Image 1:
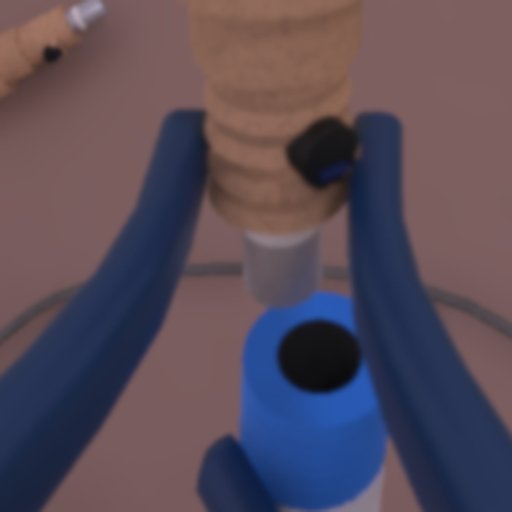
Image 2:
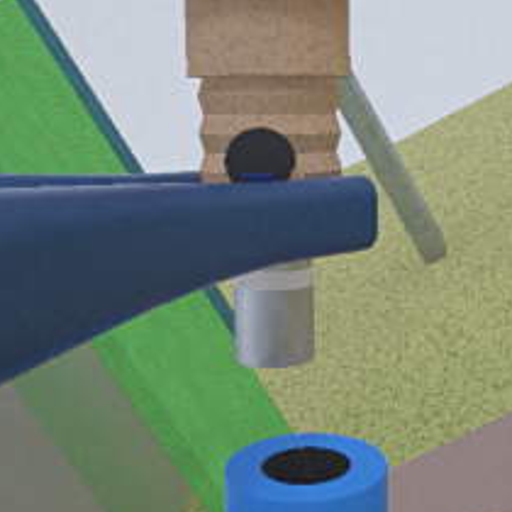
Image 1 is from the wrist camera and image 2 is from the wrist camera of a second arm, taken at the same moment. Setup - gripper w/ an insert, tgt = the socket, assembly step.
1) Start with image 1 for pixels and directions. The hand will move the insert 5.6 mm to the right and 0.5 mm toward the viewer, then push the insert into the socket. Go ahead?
No. Tilt the insert's back end 3.8 deg to the right and 4.1 deg toward the viewer, pivoting on its leading end. Then make that move, and guide it straight in.
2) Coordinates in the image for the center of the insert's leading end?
x=283, y=279
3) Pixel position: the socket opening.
x=319, y=355
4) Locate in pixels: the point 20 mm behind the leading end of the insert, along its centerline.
x=279, y=153
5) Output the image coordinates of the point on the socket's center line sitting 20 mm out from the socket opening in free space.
x=327, y=245
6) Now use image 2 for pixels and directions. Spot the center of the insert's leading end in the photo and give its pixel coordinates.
x=275, y=359
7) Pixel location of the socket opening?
x=306, y=465
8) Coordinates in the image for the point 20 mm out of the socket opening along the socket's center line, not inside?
x=303, y=317
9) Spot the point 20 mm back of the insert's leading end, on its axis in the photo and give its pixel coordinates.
x=272, y=207
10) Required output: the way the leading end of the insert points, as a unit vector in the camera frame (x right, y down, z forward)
[0.01, 0.99, 0.11]
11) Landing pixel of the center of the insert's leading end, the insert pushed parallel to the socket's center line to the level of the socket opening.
x=278, y=453
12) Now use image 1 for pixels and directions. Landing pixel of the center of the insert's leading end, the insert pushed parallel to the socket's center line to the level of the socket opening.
x=279, y=350
